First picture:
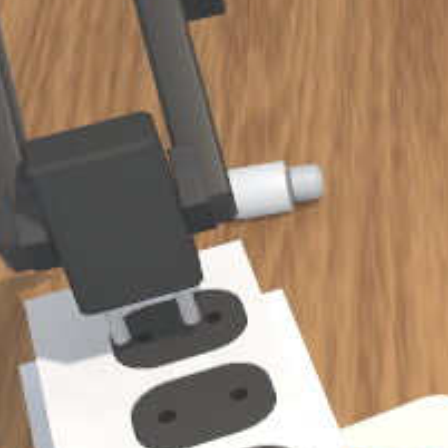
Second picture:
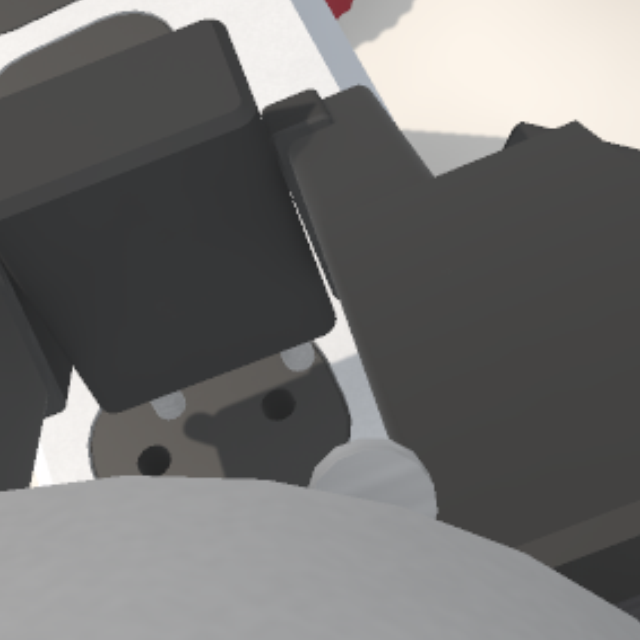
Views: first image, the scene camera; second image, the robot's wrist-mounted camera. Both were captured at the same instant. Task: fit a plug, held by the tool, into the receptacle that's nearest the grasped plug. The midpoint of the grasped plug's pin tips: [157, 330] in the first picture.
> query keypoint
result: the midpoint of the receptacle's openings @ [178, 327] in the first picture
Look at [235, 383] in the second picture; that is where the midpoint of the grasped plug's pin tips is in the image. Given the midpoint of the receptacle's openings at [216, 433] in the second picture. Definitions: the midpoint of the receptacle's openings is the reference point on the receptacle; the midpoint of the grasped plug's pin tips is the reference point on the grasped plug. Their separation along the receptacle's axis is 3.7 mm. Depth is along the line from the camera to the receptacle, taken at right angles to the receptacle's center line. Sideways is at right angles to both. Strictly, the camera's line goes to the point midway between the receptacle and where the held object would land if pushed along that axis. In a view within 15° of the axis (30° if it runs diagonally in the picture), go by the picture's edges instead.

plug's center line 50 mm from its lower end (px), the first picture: [101, 176]
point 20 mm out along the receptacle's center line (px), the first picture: [160, 269]
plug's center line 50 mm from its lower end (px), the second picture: [127, 171]

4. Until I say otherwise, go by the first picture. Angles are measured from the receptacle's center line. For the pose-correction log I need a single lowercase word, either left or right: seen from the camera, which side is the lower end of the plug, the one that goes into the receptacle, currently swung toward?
right

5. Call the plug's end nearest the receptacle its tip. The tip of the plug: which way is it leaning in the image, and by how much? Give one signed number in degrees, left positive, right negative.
-2°
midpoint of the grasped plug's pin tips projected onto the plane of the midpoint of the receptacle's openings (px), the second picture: [243, 395]

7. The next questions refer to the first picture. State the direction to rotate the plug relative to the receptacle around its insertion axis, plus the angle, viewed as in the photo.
counterclockwise, 4°

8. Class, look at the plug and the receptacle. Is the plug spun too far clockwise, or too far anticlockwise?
clockwise
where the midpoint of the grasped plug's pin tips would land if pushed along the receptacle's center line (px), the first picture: [161, 341]
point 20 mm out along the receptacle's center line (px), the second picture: [172, 363]

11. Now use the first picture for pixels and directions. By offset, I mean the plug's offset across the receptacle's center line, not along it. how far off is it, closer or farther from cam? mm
closer, 3.7 mm

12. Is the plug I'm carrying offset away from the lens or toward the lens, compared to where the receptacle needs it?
It's offset toward the lens.

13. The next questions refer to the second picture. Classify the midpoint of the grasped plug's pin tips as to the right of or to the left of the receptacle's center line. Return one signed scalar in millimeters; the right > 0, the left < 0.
5.9

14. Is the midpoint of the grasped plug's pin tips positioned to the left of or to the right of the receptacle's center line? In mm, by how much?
right, 5.9 mm
